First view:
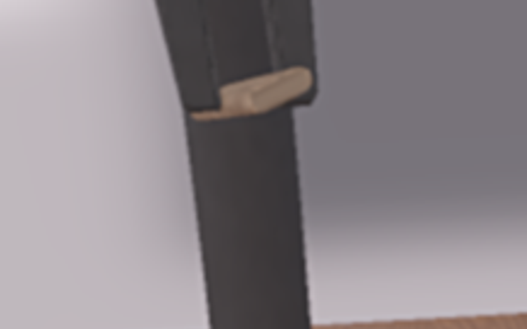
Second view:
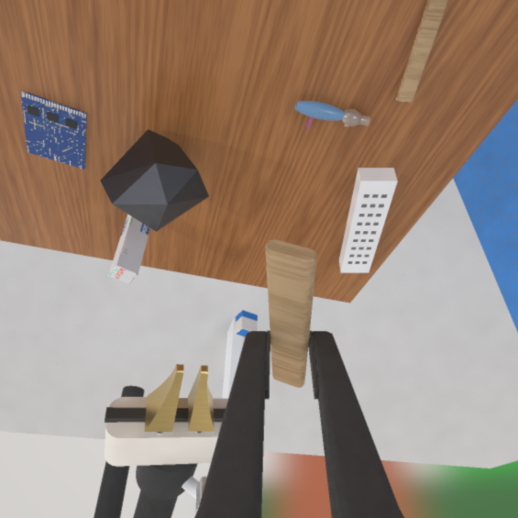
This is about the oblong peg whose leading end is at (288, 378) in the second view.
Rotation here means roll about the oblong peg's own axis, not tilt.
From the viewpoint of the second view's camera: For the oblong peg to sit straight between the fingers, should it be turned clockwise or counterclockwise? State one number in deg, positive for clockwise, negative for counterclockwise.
-21

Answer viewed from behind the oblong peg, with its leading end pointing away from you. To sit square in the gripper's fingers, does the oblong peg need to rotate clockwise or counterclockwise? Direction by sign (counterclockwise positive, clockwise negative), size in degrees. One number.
+21

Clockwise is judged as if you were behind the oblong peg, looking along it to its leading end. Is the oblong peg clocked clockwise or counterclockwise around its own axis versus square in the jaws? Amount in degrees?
clockwise, 21°

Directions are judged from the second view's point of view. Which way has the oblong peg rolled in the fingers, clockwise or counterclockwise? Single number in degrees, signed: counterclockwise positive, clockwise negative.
-21

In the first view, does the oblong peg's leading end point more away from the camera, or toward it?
toward
